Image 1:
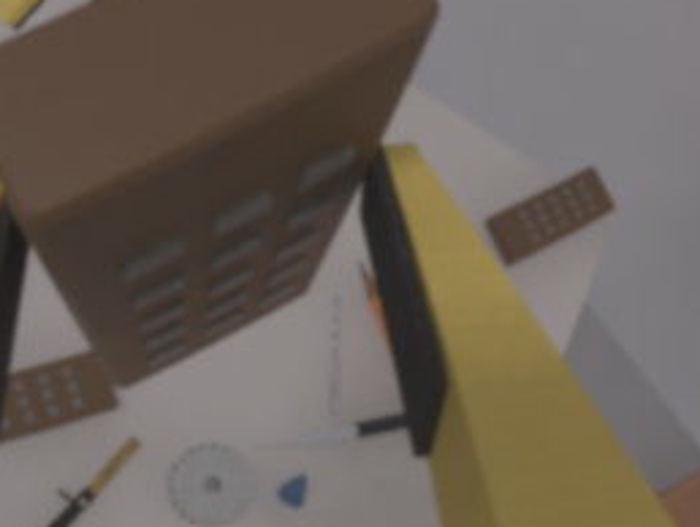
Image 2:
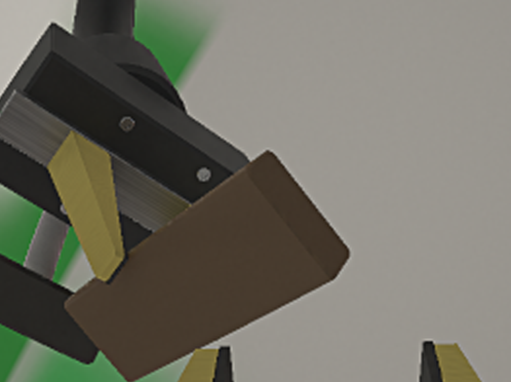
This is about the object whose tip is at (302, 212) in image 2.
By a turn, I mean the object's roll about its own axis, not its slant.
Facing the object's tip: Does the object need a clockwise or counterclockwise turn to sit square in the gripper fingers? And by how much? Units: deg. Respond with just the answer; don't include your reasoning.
counterclockwise, 27°

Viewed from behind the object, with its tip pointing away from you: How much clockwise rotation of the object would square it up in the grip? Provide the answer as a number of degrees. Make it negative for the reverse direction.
27

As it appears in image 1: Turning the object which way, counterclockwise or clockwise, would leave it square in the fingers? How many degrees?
clockwise, 27°

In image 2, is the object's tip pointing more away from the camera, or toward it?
toward

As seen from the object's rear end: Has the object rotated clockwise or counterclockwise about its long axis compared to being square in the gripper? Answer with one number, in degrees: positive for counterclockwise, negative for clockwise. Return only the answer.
27

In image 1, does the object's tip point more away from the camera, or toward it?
away
